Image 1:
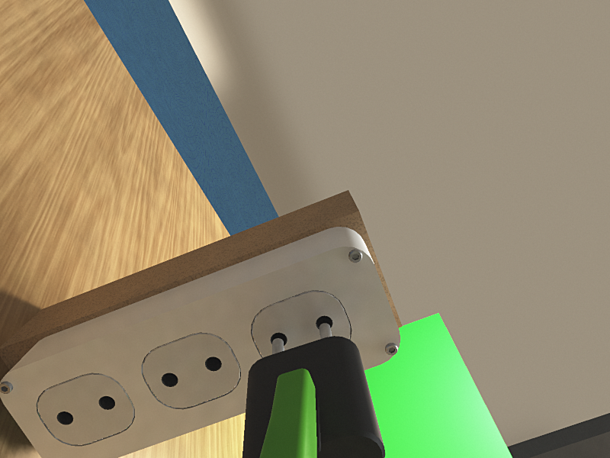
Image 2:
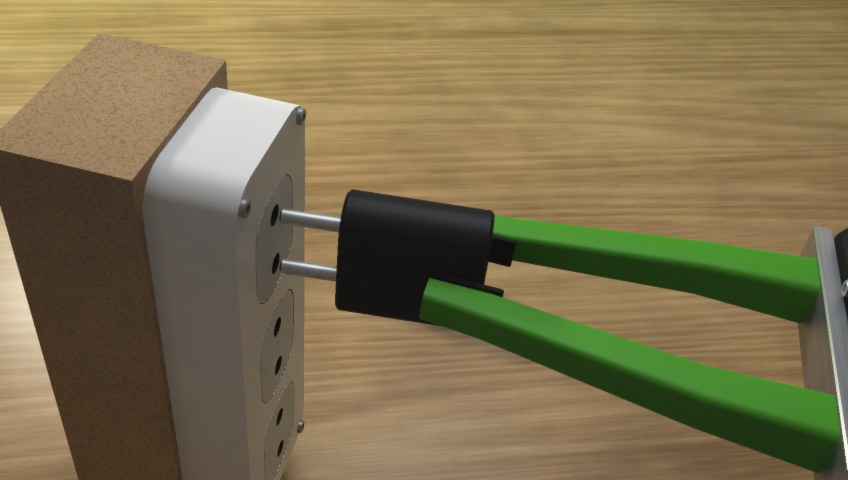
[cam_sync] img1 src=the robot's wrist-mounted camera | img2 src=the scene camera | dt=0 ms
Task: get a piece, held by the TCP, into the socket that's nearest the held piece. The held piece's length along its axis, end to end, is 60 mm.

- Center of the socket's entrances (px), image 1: [301, 331]
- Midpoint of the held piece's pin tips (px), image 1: [301, 334]
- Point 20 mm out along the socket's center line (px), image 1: [302, 361]
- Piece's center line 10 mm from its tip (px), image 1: [302, 351]
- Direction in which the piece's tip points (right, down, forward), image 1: [-0.07, -0.39, 0.92]
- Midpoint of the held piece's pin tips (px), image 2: [280, 241]
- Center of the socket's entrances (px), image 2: [275, 239]
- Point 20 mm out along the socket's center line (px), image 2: [341, 255]
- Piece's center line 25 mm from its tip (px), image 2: [365, 254]
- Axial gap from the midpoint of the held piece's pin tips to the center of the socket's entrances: 1.6 mm
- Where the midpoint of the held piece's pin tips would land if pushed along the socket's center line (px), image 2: [275, 240]
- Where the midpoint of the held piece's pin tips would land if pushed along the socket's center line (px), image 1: [301, 332]

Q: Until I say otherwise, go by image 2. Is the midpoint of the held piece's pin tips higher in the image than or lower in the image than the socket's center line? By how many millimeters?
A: 0.0 mm

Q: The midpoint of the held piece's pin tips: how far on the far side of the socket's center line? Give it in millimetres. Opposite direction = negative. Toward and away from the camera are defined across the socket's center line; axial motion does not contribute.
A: 0.4

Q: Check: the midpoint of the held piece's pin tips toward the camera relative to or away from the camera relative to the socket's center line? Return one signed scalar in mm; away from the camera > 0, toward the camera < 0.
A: 0.4

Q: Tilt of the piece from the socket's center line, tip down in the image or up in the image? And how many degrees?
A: Down, 5 degrees

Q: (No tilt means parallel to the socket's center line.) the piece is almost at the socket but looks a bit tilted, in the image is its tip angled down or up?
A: its tip is angled down.

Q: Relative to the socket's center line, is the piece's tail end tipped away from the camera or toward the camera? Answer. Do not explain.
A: Away

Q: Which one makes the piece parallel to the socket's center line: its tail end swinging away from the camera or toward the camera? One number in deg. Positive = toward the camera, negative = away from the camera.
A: 5

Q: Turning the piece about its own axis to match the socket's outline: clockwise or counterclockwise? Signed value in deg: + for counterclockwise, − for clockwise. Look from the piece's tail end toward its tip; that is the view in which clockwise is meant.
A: 3

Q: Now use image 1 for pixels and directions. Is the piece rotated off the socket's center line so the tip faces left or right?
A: Left

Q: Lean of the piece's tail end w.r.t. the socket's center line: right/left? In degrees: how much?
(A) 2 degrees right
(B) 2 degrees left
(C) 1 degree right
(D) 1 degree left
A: A
